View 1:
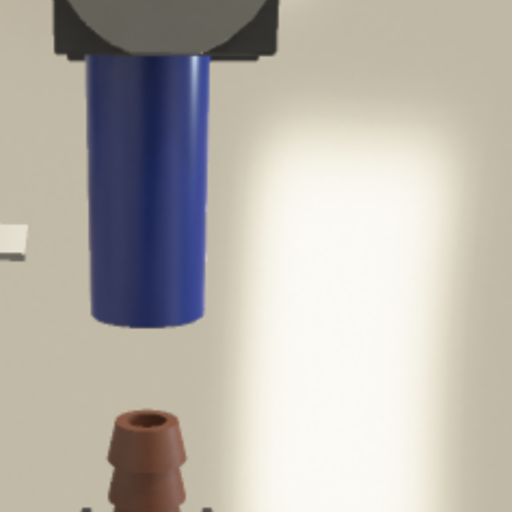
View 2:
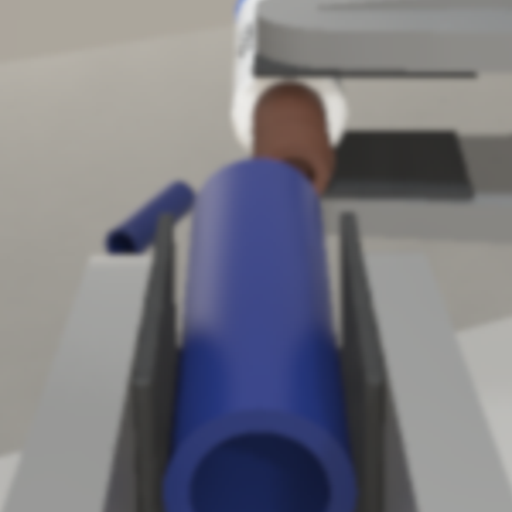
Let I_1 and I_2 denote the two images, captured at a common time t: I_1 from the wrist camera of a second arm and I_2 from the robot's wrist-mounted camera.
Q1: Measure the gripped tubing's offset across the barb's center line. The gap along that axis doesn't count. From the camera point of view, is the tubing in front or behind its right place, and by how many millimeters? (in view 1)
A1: Behind, 4.2 mm
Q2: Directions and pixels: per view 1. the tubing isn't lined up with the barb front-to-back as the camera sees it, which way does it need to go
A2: forward, toward the camera
